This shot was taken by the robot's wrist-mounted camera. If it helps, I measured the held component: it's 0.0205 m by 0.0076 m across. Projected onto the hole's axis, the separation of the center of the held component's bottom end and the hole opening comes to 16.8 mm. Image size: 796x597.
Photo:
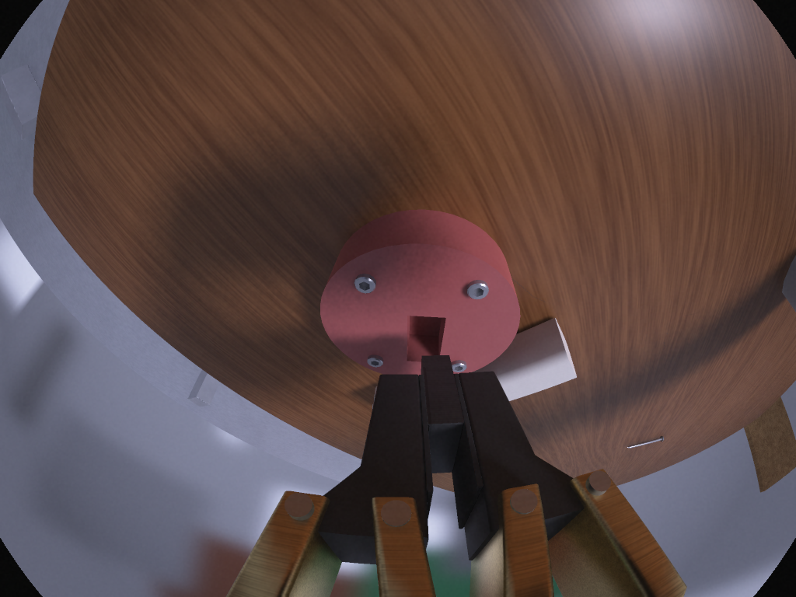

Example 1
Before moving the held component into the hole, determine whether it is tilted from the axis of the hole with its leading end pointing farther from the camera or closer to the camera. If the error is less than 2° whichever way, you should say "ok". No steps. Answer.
farther

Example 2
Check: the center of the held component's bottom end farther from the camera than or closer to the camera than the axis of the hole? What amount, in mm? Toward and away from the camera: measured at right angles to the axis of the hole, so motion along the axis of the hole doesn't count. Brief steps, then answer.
Leading end at (433, 382), hole at (424, 341)
Gap along the axis ≈ 16.8 mm
Pushed straight in, it lands at (434, 337)
Its miss has a component of 3.9 px closer to the camera
Scale that way ≈ 1.86 px/mm
Offset = 3.9 / 1.86 = 2.1 mm
So: closer, 2.1 mm

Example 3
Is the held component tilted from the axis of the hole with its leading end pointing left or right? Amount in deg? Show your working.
Leading end at (433, 382)
20 mm back along its center line: (440, 436)
If it were straight, that would be at (430, 448)
The difference has a component of 8.1 px right
At about 4.02 px/mm, that's 8.1 / 4.02 = 2.0 mm
Its rear end leans asin(2.0 / 20) = 6° that way, so its leading end points left
So: left, 6°

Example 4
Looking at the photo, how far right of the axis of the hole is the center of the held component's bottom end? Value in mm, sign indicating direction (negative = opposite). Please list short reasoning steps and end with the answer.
Leading end at (433, 382), hole at (424, 341)
Gap along the axis ≈ 16.8 mm
Pushed straight in, it lands at (434, 337)
Its miss has a component of 9.8 px right
Scale that way ≈ 3.03 px/mm
Offset = 9.8 / 3.03 = 3.2 mm
So: +3.2

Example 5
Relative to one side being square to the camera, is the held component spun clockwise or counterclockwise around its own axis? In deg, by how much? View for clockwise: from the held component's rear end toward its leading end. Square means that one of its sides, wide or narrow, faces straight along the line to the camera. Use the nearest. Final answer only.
clockwise, 9°

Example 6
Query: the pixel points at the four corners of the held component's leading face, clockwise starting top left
(421, 355), (449, 354), (443, 406), (419, 407)

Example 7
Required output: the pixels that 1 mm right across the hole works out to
3.0

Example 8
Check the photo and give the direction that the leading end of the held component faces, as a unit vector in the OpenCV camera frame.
[0.01, -0.42, 0.91]

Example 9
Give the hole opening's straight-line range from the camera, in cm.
9.7 cm

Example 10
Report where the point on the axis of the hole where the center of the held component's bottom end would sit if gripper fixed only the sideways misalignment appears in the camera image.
(422, 385)
